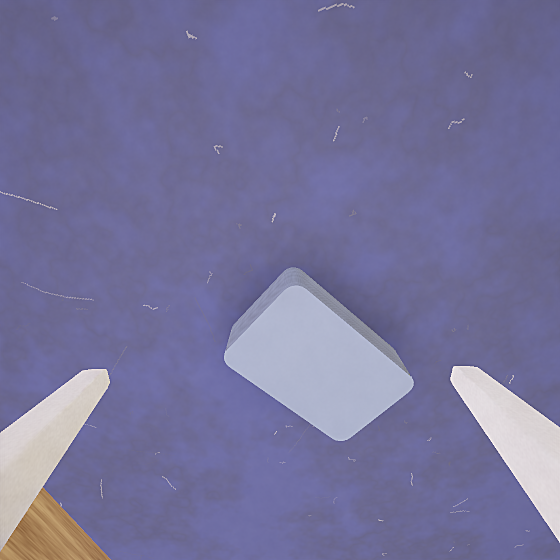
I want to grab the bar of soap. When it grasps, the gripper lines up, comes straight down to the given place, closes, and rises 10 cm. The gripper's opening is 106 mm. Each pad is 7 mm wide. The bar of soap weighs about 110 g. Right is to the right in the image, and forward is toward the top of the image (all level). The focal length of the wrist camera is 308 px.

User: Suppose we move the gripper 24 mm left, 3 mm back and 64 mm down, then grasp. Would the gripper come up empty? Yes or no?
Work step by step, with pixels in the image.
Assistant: Open fingertips: [128, 299] and [336, 297]
Their height above the table: 15 mm
Way in: clear.
The fingers overlap it by 12 mm from their tips.
They only catch its edge, so the first finger pushes it aside.
Answer: Yes
